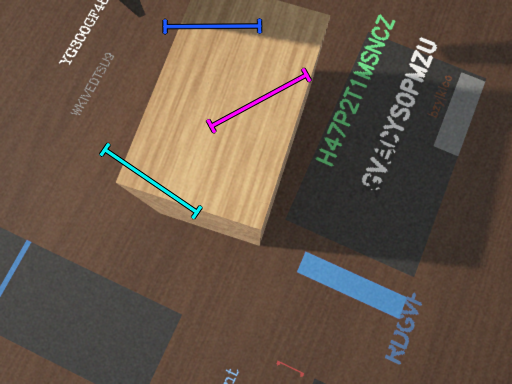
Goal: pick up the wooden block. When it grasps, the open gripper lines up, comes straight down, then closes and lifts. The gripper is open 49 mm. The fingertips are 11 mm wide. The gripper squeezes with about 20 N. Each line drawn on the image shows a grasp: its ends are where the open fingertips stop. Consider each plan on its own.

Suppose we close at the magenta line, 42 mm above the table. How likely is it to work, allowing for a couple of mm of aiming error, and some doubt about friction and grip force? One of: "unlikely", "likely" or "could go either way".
unlikely

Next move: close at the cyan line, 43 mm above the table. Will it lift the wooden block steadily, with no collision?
No
